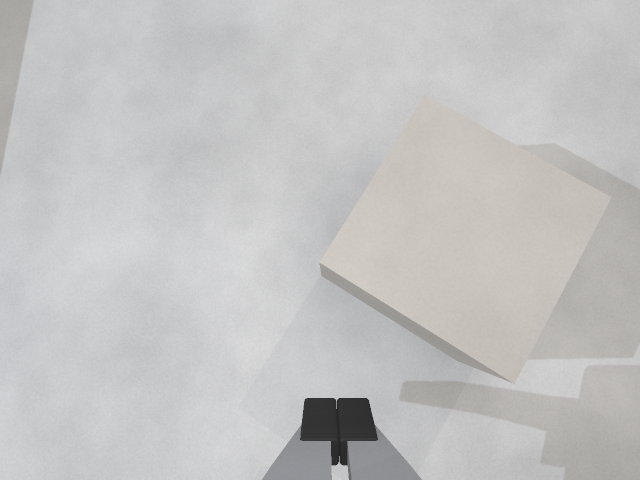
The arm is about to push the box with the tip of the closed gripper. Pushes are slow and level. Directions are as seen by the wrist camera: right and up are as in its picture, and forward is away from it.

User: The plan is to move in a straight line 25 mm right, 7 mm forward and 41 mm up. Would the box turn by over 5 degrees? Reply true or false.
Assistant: false

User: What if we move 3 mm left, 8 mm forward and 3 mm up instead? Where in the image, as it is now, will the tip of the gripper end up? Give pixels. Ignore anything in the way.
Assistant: [328, 390]

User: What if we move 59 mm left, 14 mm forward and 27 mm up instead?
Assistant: [184, 322]
